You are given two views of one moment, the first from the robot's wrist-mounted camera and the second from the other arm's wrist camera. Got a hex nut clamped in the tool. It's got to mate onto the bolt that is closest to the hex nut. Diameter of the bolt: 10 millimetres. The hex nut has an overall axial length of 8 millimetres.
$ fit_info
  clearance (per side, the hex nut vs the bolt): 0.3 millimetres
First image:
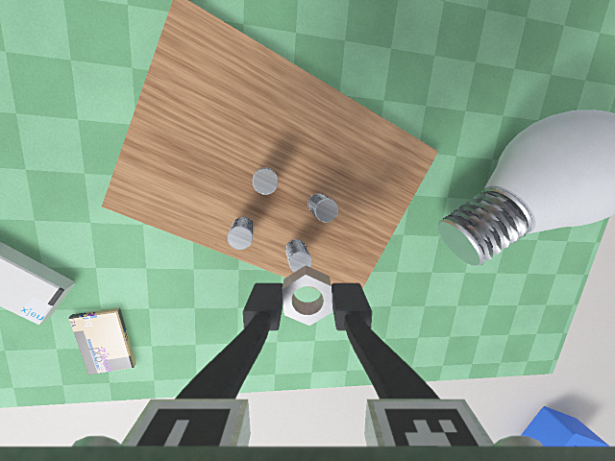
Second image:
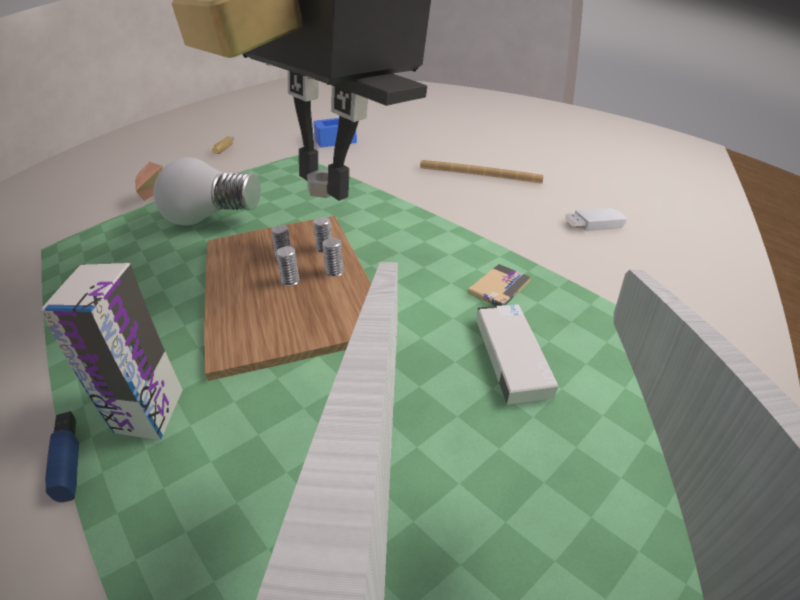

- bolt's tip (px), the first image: (300, 262)
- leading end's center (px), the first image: (307, 289)
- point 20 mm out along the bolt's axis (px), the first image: (308, 284)
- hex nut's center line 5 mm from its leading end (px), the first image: (307, 295)
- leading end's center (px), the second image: (323, 190)
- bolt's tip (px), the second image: (321, 220)
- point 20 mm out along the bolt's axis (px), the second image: (318, 188)
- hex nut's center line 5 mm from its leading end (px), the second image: (323, 182)
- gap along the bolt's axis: 17.6 mm
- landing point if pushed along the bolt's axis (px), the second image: (325, 218)
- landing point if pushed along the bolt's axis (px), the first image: (301, 269)

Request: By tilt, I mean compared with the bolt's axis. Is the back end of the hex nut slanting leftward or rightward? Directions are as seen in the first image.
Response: It slants leftward.

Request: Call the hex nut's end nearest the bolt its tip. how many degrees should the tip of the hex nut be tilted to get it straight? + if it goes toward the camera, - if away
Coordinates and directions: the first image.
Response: +3°

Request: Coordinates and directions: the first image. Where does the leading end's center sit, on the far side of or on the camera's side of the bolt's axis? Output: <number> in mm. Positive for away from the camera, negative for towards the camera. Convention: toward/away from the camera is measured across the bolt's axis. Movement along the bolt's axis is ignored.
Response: 2.9

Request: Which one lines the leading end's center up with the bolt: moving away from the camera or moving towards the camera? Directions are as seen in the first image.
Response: towards

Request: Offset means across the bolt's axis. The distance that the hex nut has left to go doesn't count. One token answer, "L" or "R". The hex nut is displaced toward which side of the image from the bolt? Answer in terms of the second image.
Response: R

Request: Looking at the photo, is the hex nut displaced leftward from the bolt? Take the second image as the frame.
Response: No
